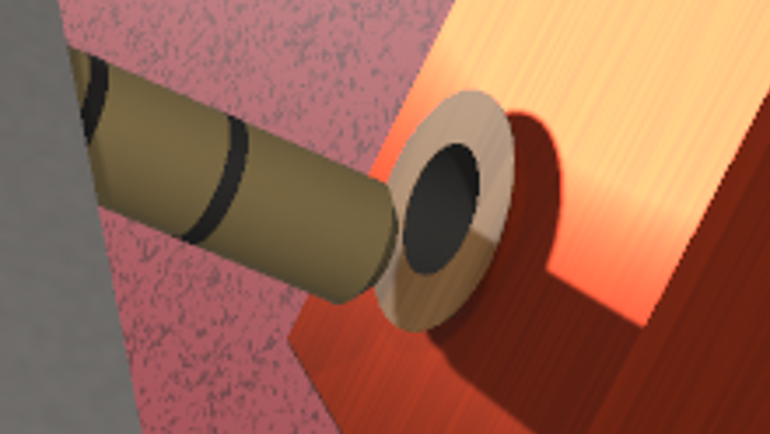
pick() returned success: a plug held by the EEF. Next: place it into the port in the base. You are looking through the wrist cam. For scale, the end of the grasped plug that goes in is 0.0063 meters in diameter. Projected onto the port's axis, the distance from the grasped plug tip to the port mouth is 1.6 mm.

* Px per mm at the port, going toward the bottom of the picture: 20.9
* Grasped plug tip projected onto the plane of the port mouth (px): [400, 258]
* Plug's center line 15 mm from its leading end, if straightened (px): [101, 150]
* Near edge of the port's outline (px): [474, 220]
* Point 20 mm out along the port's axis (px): [73, 72]
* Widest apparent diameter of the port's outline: 137 px
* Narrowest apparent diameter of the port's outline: 68 px
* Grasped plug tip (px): [373, 248]
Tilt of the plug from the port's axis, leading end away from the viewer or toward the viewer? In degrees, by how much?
Toward, 2 degrees
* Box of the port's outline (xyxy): [403, 143, 480, 275]
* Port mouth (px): [440, 208]
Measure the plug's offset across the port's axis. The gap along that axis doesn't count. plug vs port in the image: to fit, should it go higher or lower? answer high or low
high
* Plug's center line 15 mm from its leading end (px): [104, 134]
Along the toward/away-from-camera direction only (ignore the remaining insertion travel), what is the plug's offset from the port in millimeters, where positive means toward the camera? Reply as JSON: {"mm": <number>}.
{"mm": -2}
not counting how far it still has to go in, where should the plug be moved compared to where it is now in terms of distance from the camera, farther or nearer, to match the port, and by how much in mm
nearer, 2 mm
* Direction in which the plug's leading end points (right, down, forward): [0.88, 0.42, 0.24]
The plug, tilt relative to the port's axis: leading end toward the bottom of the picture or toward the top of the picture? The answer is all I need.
Down
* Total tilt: 3 degrees
